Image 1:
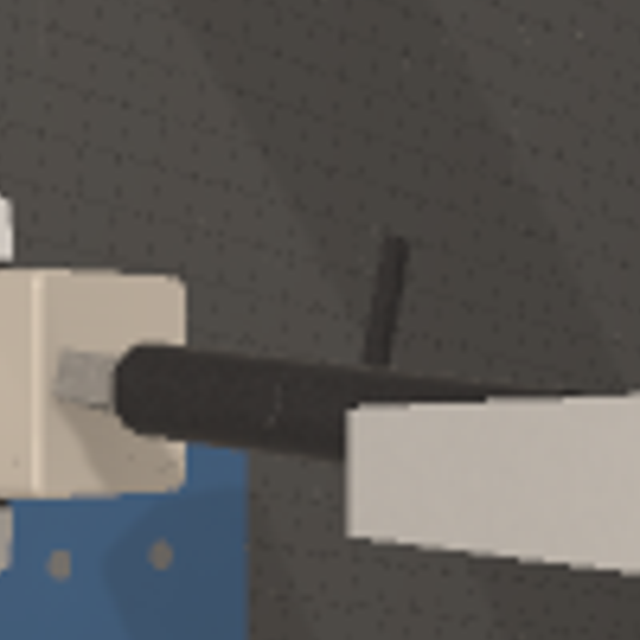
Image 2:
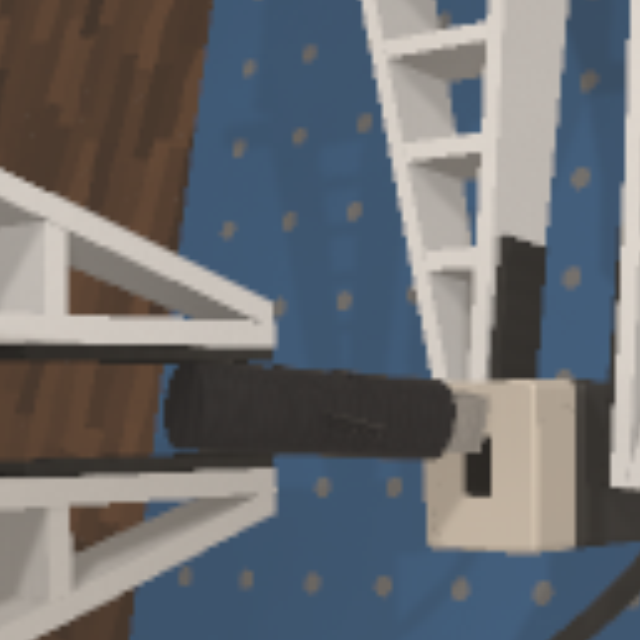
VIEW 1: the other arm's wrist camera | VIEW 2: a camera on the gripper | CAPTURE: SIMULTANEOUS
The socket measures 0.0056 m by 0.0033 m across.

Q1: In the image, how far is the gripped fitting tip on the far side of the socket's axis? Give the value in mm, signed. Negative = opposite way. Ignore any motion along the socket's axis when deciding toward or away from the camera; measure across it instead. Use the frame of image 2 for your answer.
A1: -0.3
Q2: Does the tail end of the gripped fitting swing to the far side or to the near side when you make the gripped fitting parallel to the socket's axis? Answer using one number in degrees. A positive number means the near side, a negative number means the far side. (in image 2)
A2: +5.6
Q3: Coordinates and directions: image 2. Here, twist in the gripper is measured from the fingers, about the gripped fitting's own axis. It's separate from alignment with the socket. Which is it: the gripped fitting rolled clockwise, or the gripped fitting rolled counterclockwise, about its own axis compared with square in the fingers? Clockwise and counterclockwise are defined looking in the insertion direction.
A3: clockwise
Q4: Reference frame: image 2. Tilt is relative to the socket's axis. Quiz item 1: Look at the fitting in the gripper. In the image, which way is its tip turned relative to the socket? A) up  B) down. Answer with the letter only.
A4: B
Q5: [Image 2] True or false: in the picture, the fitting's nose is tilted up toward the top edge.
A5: False
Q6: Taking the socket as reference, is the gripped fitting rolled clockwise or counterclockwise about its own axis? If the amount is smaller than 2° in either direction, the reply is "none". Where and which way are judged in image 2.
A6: clockwise
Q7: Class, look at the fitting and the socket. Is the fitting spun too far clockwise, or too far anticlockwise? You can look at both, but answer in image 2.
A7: clockwise
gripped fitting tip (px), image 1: (82, 381)
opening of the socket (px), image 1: (116, 384)
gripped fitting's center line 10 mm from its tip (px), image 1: (215, 398)
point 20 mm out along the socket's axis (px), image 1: (402, 384)
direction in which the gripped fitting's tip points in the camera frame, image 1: [-0.76, -0.10, 0.64]
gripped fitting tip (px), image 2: (475, 422)
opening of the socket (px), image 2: (477, 466)
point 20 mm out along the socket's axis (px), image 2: (326, 473)
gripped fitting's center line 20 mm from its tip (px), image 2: (308, 412)
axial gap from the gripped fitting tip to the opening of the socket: 0.4 mm
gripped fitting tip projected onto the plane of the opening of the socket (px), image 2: (477, 422)
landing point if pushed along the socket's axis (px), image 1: (77, 381)
